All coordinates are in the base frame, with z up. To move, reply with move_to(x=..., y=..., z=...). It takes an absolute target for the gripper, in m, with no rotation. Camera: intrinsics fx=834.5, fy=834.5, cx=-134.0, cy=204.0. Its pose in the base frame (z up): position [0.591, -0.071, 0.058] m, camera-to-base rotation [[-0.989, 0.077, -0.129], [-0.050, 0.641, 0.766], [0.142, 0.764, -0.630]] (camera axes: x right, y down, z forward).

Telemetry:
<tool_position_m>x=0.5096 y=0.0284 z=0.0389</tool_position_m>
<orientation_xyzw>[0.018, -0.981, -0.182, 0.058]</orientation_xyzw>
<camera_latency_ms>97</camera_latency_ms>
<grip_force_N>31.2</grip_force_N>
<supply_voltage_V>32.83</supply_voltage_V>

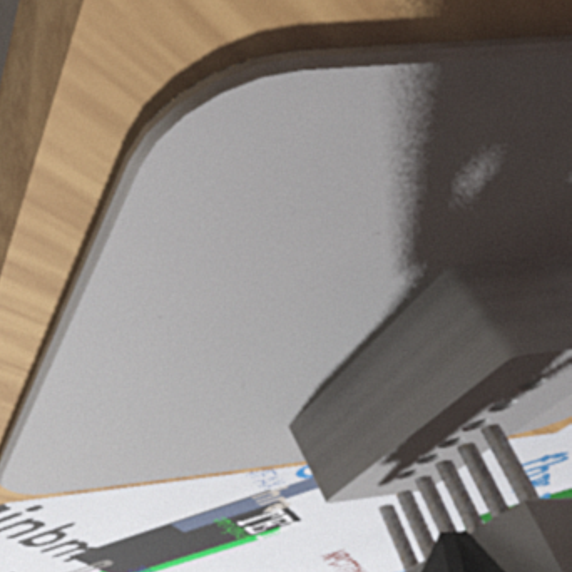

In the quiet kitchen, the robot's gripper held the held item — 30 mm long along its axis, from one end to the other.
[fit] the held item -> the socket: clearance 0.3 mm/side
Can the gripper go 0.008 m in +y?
move_to(x=0.5096, y=0.0364, z=0.0389)
